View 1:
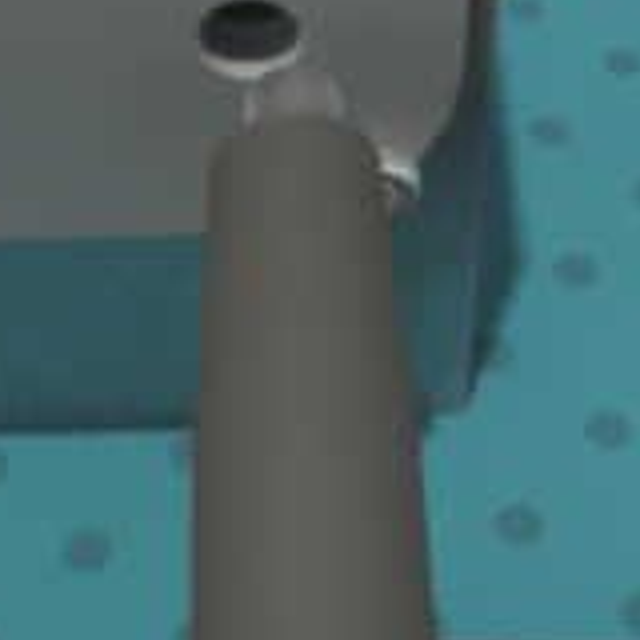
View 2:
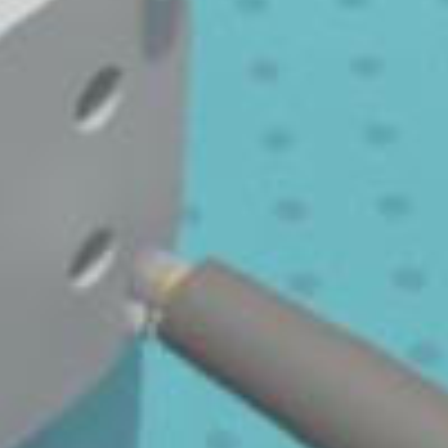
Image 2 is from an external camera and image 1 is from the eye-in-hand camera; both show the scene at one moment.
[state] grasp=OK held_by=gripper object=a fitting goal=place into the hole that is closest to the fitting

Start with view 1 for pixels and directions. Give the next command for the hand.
Move the fitting 2.7 mm left and 1.0 mm closer to the camera. Then slide it straight in.
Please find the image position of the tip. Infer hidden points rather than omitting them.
(293, 96)
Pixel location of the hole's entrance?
(249, 39)
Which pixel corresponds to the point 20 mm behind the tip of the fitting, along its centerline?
(302, 351)
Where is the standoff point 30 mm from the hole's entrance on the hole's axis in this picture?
(250, 426)
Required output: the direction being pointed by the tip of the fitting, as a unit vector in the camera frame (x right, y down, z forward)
[-0.03, -0.75, 0.66]
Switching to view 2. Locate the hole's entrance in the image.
(93, 257)
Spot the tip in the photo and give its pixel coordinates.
(141, 271)
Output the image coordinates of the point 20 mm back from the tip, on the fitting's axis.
(294, 367)
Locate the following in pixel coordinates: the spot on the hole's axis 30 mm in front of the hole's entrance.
(320, 402)
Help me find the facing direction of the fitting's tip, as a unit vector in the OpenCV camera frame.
[-0.76, -0.52, 0.40]
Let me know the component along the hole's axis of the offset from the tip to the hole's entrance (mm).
4.2
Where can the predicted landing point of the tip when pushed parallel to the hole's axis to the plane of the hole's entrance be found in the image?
(110, 252)
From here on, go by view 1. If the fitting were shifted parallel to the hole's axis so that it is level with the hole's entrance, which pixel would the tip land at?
(292, 50)
